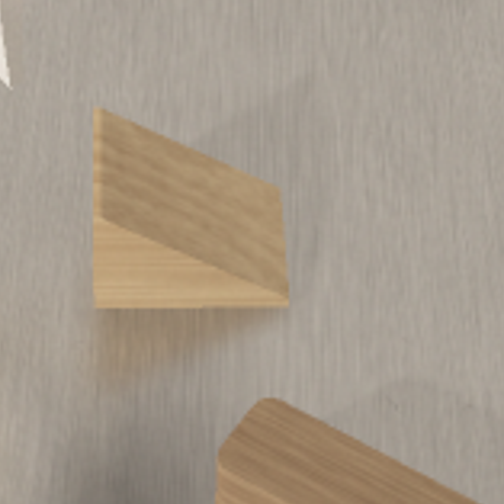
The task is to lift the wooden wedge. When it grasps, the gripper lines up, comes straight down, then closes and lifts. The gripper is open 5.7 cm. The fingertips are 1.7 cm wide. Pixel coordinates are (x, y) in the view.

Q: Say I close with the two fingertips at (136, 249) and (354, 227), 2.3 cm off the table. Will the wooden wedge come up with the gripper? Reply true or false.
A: false
